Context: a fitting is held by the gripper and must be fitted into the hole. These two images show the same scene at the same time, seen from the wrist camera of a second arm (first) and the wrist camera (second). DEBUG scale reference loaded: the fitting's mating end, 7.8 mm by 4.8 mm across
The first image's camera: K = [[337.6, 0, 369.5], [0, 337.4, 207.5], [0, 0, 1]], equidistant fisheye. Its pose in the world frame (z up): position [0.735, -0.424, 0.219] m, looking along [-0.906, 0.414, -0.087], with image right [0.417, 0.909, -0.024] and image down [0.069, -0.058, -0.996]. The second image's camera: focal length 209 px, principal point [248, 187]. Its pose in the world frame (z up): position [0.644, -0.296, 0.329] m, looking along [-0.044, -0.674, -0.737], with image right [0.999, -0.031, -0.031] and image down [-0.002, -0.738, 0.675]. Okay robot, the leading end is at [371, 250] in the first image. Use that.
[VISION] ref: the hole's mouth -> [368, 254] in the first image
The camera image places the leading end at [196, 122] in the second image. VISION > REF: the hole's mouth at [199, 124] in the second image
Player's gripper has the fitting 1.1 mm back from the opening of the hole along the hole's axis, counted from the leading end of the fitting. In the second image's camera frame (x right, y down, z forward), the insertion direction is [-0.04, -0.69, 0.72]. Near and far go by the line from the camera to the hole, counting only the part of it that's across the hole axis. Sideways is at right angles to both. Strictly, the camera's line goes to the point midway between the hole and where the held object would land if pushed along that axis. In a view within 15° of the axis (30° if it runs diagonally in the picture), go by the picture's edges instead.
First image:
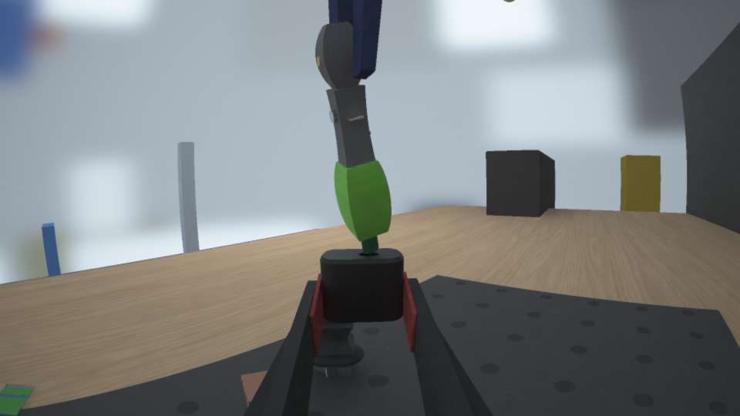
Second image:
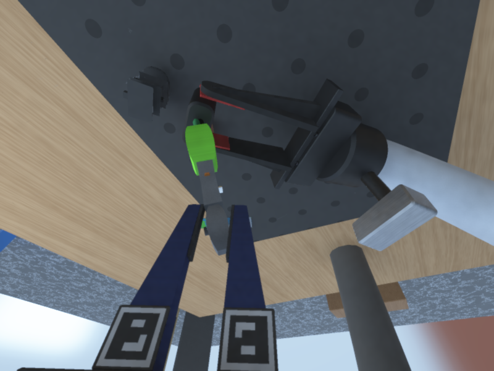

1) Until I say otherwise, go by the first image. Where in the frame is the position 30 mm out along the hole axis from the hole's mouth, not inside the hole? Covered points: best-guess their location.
[367, 186]
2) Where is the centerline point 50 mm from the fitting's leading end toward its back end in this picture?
[353, 142]
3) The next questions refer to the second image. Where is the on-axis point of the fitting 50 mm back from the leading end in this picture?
[207, 177]
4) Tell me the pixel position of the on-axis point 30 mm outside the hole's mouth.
[193, 147]
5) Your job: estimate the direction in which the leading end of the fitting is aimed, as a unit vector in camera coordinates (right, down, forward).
[-0.27, -0.81, 0.52]
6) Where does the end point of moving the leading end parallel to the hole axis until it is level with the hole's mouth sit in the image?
[196, 122]
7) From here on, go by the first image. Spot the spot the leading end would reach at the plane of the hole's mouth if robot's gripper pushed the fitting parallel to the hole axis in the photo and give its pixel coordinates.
[371, 252]
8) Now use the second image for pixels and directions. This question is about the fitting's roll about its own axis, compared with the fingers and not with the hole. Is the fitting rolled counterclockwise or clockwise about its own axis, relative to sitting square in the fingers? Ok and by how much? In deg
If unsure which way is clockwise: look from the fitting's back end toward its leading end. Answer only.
clockwise, 3°
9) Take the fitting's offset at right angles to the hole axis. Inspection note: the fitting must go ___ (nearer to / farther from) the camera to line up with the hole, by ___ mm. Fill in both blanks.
Farther from, 1.0 mm
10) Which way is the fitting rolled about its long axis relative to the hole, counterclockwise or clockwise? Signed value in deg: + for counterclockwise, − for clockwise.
21
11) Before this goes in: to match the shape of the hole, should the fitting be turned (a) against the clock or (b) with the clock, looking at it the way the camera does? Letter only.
b
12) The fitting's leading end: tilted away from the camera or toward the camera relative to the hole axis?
toward
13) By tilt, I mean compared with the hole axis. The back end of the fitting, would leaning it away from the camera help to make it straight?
No
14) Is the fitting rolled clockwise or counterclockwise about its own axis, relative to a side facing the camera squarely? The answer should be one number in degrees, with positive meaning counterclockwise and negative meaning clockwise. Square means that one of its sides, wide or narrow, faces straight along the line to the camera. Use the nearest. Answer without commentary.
0
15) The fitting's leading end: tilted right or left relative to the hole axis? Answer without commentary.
left
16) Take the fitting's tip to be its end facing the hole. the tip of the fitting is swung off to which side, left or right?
left
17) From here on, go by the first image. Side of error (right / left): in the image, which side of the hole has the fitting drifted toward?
Right
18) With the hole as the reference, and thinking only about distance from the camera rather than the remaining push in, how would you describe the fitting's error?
Further from the camera than the target
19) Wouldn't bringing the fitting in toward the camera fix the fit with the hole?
Yes
